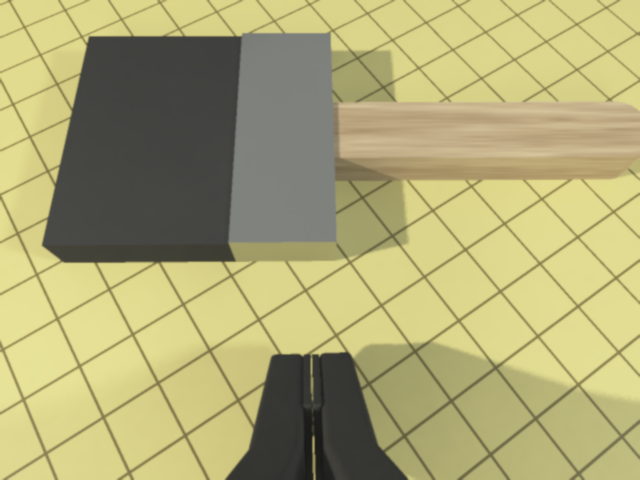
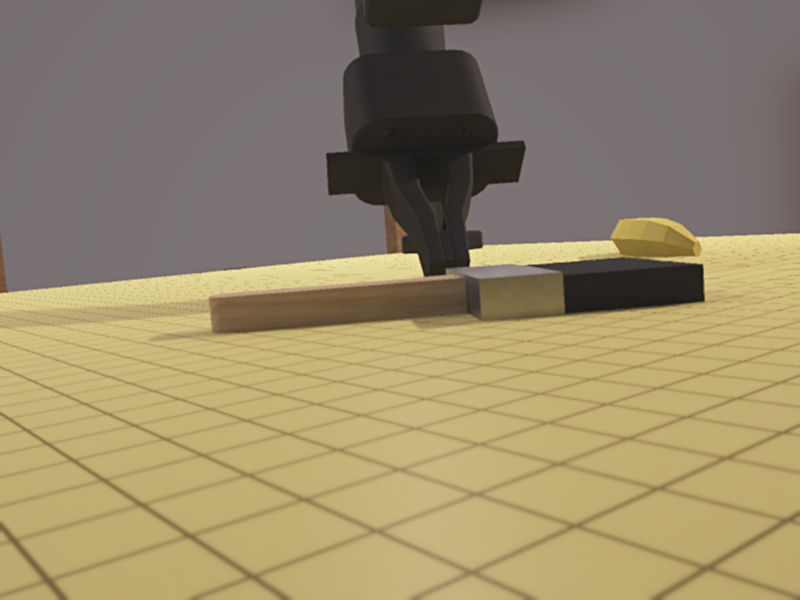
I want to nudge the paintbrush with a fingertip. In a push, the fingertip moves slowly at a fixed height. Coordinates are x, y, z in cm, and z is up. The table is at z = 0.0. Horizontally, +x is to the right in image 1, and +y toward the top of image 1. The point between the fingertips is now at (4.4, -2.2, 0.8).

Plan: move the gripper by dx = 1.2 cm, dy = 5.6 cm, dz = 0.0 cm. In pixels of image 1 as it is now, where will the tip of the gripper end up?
(357, 172)

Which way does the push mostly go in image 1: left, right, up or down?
up

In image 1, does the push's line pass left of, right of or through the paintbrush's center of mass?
Right of it

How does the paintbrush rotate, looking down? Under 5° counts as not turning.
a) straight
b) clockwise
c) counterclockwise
c
